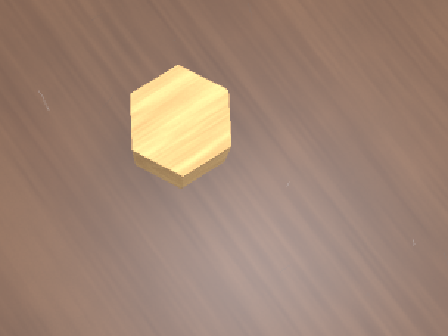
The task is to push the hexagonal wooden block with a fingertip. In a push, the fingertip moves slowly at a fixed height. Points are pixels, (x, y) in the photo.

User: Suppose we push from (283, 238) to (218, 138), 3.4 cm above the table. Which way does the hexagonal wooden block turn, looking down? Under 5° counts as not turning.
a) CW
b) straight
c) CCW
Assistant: c
